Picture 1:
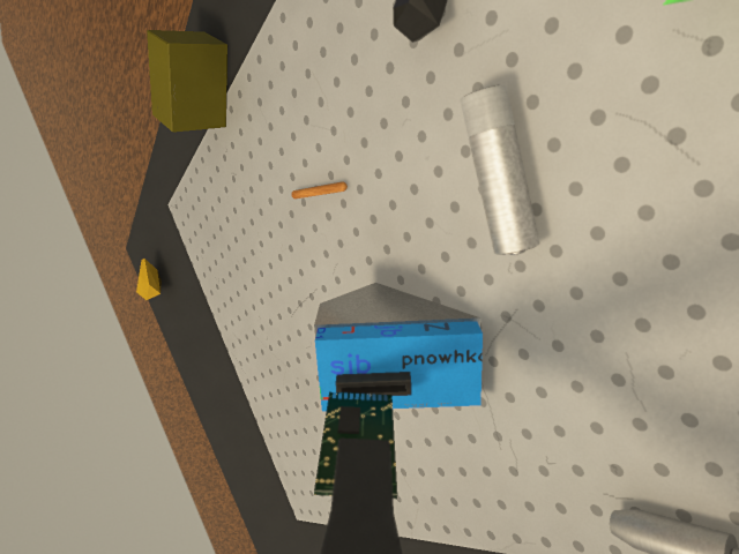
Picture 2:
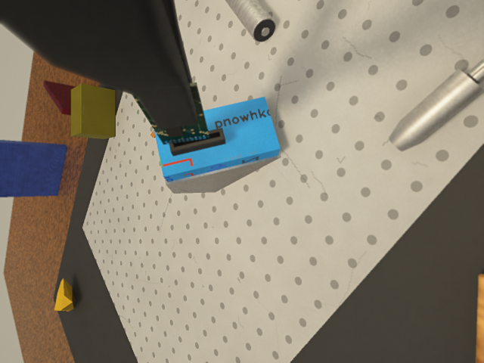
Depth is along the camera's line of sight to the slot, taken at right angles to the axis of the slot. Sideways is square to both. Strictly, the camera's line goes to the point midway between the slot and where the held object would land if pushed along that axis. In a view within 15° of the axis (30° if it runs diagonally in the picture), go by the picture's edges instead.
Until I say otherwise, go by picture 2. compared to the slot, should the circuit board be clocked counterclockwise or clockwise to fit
counterclockwise
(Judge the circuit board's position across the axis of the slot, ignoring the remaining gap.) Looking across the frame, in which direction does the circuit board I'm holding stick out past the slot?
To the left.
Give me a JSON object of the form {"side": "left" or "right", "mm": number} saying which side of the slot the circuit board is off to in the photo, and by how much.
{"side": "left", "mm": 4.7}
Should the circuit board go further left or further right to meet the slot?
right
